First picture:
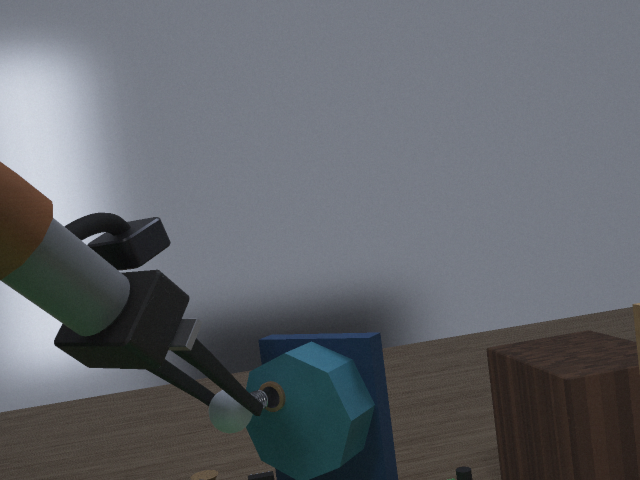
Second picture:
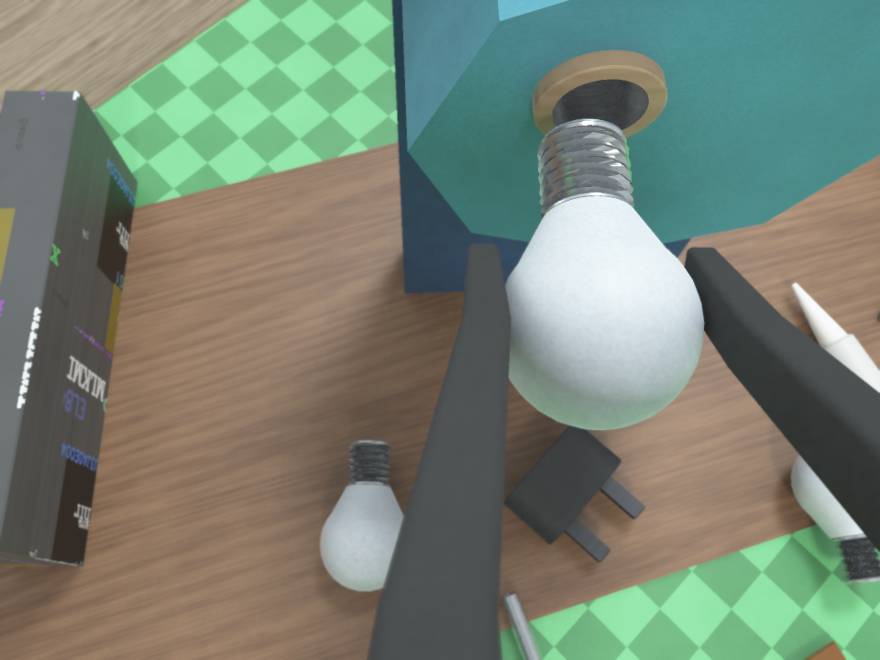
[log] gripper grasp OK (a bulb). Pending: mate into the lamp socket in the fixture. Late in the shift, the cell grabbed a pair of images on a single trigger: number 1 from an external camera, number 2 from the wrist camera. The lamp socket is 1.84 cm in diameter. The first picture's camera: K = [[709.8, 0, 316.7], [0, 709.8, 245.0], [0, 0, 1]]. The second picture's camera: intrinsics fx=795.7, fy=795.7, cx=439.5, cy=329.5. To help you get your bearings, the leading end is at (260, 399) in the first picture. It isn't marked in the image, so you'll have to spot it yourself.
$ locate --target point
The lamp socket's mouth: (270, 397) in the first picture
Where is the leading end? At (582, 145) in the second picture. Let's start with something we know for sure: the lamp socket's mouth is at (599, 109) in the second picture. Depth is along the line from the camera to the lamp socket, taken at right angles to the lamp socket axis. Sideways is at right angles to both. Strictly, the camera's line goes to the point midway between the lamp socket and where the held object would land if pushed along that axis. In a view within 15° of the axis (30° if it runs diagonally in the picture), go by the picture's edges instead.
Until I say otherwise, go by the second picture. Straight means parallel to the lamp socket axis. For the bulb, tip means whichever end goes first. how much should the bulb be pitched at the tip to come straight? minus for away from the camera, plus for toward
+5°

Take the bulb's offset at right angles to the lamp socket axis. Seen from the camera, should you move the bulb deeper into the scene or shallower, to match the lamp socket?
Deeper

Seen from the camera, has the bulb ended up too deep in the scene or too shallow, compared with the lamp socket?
Too shallow

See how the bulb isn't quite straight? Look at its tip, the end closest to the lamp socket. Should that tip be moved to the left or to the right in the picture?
Left

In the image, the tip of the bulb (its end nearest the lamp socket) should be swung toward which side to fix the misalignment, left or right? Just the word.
left
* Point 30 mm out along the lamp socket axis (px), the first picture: (249, 408)
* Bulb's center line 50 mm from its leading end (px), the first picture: (220, 414)
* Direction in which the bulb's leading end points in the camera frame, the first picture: [0.56, -0.04, 0.83]
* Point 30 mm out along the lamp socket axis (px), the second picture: (619, 251)
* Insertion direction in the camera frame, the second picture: [-0.05, -0.94, 0.35]
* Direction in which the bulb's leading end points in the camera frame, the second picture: [0.00, -0.91, 0.41]
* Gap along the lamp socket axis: 0.8 cm
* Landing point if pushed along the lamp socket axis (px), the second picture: (577, 110)
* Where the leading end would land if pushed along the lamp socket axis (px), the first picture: (266, 397)
